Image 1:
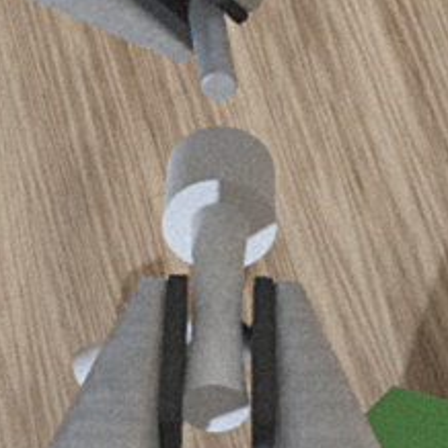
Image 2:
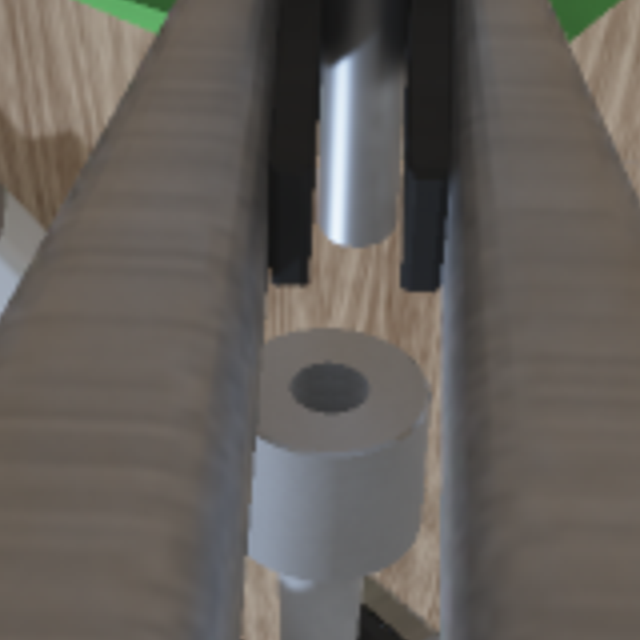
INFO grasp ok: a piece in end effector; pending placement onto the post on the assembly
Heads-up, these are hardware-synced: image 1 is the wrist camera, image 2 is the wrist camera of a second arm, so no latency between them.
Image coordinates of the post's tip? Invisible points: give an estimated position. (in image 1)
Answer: (219,87)
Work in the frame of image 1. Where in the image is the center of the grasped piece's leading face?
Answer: (221,171)
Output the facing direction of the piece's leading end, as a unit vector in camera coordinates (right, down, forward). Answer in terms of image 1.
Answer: [0.01, -0.76, 0.65]
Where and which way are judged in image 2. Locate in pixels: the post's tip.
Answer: (357,221)
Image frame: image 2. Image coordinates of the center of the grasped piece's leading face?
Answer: (329,387)
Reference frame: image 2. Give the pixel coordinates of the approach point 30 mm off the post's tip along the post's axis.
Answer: (346,485)
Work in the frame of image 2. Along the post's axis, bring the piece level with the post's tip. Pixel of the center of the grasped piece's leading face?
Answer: (334,232)
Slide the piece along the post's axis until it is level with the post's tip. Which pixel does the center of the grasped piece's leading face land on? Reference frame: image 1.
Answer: (207,89)
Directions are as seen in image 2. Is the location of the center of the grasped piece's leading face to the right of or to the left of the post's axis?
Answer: Left
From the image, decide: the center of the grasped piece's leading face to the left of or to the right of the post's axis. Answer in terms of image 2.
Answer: Left
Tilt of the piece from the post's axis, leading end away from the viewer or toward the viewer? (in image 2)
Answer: Away
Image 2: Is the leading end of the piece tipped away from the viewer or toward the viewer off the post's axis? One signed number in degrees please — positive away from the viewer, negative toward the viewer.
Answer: 12
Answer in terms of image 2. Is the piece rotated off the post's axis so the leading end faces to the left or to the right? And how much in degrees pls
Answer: Right, 1°
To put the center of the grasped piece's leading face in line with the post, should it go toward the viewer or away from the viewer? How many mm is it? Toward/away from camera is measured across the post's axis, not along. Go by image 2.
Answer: Away, 1 mm
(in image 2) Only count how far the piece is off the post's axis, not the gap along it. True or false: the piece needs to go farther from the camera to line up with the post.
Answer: True
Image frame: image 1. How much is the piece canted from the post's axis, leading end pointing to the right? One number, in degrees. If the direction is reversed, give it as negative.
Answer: 7
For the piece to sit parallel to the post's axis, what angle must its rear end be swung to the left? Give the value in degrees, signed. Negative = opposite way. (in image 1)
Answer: -7
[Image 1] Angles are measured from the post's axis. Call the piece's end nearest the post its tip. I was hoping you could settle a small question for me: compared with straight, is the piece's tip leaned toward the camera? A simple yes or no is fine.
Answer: No
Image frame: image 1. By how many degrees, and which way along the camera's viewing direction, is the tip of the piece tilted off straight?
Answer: 10° away from the camera
